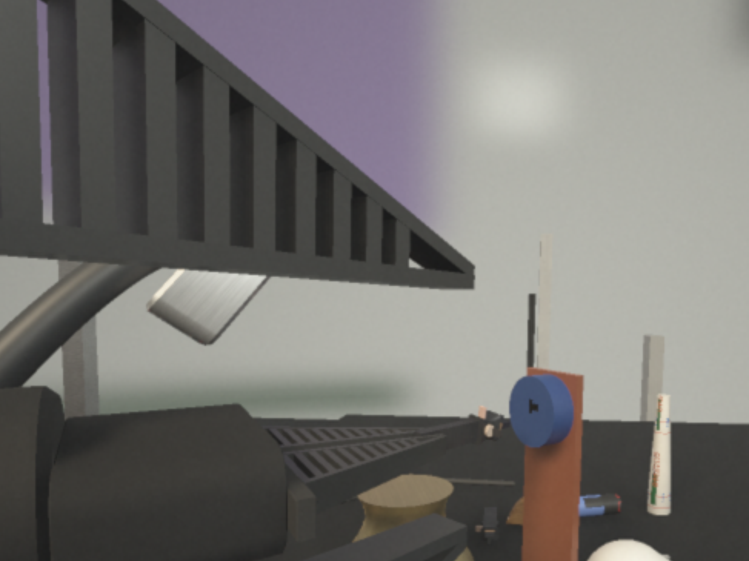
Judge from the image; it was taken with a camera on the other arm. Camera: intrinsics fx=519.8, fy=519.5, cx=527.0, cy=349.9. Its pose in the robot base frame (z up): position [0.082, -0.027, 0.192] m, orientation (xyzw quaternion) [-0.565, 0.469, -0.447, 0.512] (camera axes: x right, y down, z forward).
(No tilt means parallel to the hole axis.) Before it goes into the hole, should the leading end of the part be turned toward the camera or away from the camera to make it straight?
toward
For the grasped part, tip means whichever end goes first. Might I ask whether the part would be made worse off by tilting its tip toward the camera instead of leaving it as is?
No
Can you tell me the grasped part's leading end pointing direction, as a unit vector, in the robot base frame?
[0.87, -0.49, 0.01]
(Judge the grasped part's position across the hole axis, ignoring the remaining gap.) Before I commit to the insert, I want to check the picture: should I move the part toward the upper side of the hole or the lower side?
Move it toward the upper side in the picture.
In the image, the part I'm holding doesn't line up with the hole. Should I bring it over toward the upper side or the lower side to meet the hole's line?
upper
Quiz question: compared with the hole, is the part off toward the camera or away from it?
Away from it
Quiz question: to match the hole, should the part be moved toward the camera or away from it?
Toward it
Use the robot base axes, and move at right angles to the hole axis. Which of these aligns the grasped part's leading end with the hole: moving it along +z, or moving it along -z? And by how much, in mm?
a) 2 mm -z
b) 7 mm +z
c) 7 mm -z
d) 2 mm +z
b
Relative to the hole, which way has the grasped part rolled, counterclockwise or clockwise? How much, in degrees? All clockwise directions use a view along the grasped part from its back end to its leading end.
Hard to tell from this view: probably between 26° clockwise and 19° counterclockwise. I'd look again from closer, or from another side.
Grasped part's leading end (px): [505, 422]
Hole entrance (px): [533, 407]
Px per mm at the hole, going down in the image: 1.8
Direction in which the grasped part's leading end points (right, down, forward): [0.62, -0.05, 0.78]
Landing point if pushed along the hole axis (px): [532, 418]
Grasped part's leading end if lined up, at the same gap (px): [506, 410]
